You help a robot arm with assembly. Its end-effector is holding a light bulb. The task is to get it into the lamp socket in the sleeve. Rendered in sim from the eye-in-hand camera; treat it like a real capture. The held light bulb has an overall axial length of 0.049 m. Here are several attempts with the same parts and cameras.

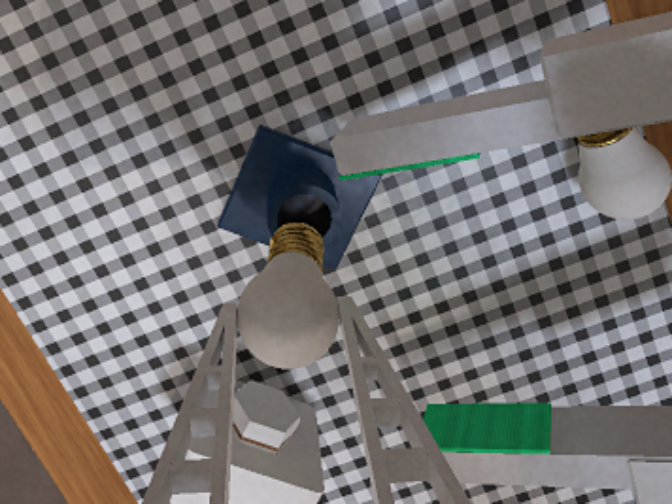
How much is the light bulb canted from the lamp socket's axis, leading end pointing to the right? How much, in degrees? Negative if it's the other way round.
+8

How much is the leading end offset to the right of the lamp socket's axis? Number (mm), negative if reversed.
-3.2

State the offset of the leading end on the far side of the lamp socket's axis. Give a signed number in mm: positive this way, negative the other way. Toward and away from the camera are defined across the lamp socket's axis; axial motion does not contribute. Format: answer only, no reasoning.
+2.3

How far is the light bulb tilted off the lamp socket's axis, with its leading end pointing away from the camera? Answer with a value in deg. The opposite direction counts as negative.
-7
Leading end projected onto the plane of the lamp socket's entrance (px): [295, 226]
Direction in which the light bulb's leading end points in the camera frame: [0.13, -0.44, 0.89]

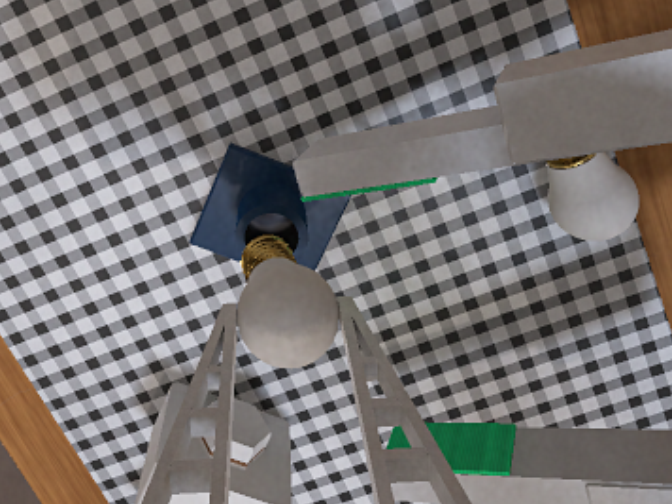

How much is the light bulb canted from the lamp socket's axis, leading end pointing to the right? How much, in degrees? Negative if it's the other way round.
-10

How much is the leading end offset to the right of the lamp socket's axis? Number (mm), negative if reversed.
-1.6

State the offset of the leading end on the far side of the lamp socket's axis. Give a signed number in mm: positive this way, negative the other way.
+1.1

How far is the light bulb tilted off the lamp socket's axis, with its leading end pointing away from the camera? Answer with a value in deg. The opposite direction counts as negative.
+1
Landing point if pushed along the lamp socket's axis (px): [266, 241]
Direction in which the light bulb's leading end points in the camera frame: [-0.15, -0.30, 0.94]

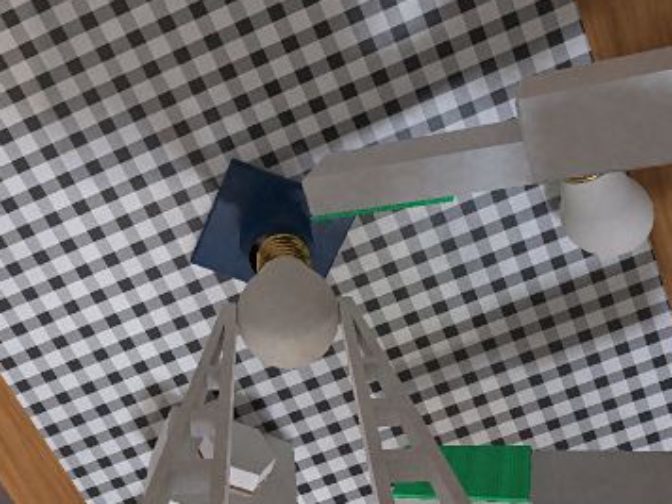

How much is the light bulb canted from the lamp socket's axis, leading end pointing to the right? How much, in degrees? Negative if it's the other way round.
0

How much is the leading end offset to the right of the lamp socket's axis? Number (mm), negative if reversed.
+1.8

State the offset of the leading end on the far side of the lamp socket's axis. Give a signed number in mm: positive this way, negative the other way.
-1.2

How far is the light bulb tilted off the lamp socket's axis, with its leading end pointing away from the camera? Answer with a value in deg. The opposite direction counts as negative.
0
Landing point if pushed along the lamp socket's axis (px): [282, 254]
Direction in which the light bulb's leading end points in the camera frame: [0.00, -0.31, 0.95]

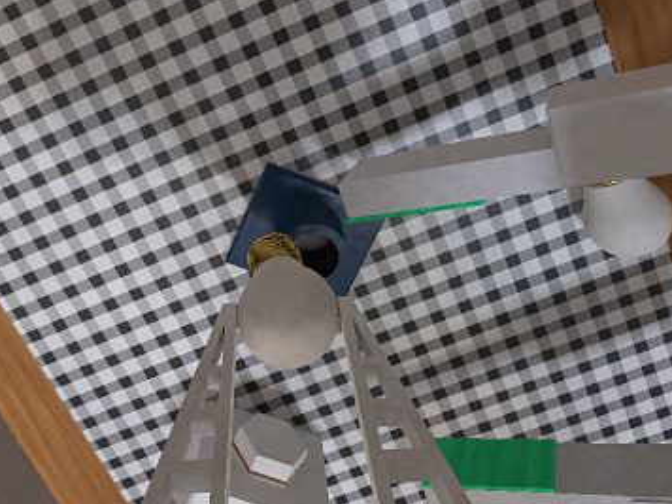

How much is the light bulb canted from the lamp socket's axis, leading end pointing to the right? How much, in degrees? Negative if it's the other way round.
-5

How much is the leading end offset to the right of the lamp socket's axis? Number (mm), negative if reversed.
-12.5

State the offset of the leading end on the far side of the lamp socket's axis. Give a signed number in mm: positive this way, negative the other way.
-7.9

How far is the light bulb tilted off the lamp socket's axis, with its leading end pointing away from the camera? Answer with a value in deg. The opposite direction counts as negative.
-1
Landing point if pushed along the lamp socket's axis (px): [272, 239]
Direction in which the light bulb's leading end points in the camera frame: [-0.08, -0.32, 0.94]

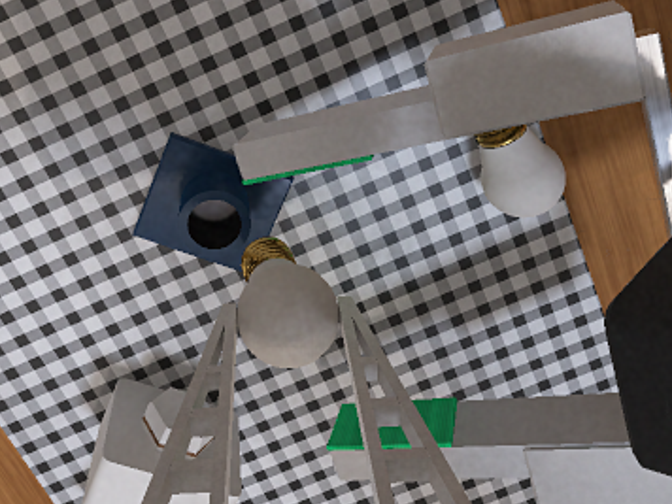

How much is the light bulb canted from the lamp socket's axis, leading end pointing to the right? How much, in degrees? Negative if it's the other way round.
-6

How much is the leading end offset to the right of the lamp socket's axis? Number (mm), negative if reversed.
+16.2

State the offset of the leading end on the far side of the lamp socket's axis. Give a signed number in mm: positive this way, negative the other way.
+6.8

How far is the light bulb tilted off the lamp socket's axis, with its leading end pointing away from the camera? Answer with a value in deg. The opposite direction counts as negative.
+1
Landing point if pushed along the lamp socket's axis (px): [263, 239]
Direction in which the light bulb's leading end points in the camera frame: [-0.15, -0.28, 0.95]

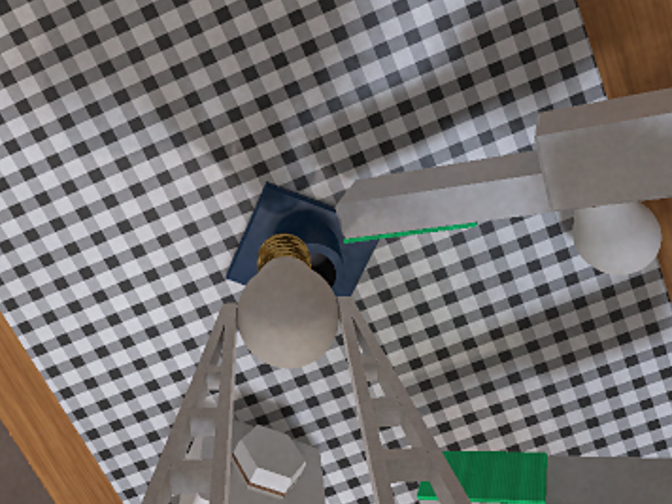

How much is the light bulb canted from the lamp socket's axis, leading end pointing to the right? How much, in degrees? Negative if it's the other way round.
0

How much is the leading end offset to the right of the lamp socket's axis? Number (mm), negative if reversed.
-8.0

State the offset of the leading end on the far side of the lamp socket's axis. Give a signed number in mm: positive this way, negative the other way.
-16.2

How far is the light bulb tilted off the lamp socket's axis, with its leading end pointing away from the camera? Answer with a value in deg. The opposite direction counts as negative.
0
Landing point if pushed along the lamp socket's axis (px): [282, 235]
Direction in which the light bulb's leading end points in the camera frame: [0.01, -0.31, 0.95]

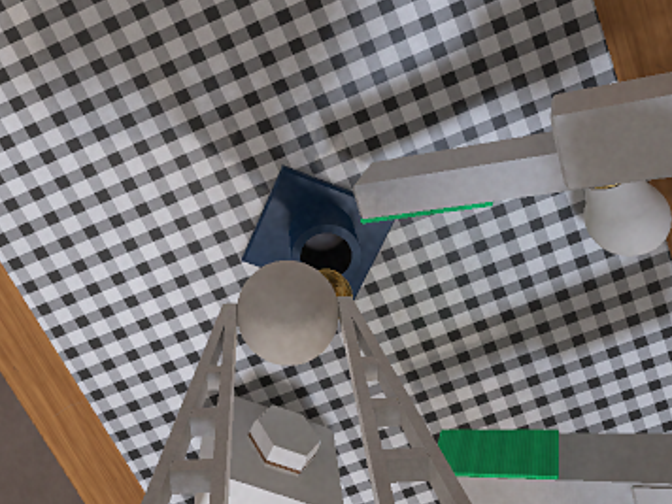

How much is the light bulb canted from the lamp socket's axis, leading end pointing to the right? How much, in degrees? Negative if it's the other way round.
+19

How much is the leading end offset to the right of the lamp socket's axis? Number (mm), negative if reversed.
-1.7

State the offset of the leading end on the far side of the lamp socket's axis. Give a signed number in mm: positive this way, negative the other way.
-0.4

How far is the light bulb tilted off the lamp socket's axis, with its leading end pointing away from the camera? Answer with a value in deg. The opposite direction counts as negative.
+26
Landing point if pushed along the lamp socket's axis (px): [321, 256]
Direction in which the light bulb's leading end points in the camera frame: [0.42, 0.06, 0.91]

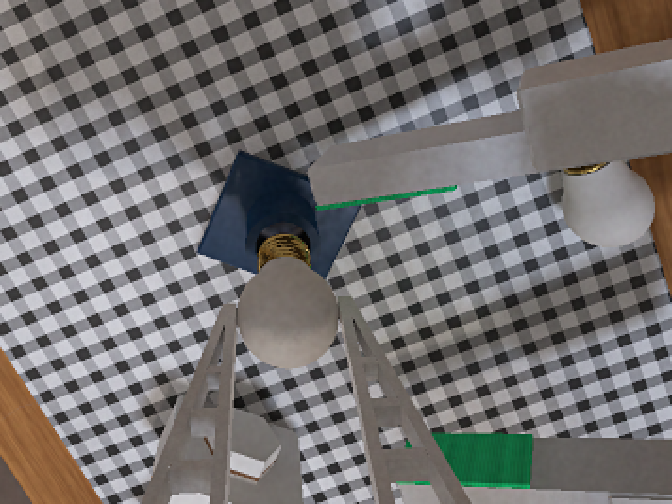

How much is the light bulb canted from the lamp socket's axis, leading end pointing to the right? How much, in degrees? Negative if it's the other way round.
0

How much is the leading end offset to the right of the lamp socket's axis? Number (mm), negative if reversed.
0.0

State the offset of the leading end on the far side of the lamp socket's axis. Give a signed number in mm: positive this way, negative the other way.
0.0

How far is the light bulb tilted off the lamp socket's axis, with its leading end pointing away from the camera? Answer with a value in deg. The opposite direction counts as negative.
0
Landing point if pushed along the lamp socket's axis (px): [283, 247]
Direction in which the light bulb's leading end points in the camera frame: [0.01, -0.31, 0.95]
